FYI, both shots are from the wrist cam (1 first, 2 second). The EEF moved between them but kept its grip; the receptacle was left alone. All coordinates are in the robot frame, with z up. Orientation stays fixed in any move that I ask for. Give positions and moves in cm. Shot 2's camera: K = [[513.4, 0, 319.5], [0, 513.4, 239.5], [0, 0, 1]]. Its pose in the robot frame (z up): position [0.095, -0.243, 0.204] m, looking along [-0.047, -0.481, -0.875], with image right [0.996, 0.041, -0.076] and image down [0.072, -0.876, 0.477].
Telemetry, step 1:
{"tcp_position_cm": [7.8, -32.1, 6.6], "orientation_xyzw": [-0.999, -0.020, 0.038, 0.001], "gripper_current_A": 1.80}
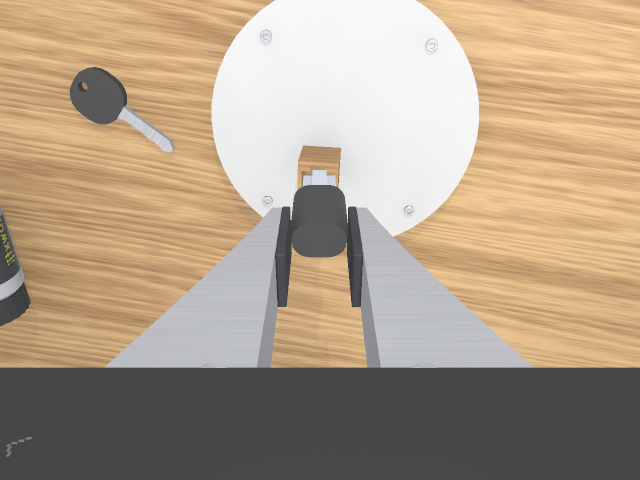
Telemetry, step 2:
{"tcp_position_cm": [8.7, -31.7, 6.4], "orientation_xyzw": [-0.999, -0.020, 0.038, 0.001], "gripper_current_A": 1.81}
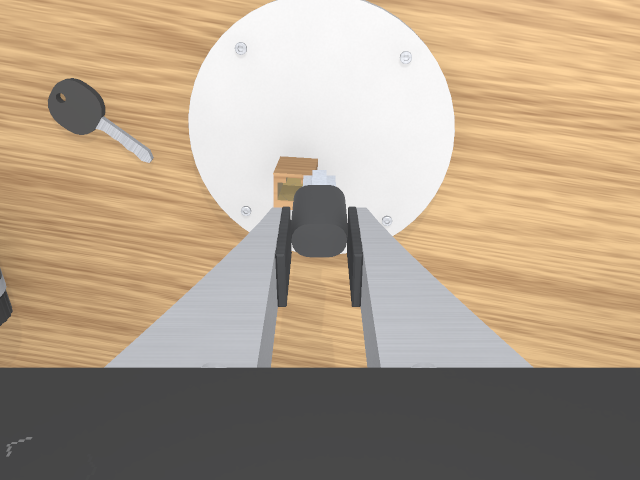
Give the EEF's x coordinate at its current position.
8.7 cm

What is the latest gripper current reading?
1.81 A

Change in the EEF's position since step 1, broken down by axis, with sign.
[0.9, 0.4, -0.2]
